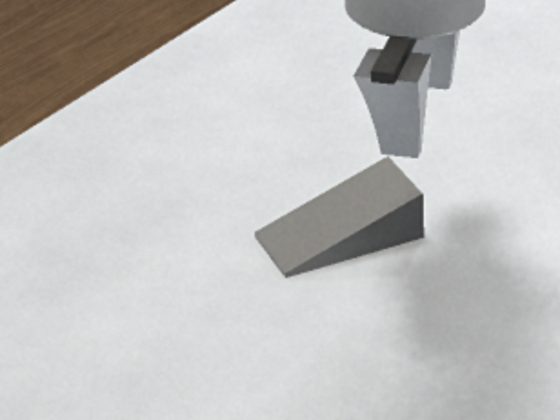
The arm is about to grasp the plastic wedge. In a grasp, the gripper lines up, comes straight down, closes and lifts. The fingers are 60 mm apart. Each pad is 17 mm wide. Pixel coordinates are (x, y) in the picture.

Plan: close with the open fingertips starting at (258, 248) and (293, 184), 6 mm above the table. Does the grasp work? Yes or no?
No
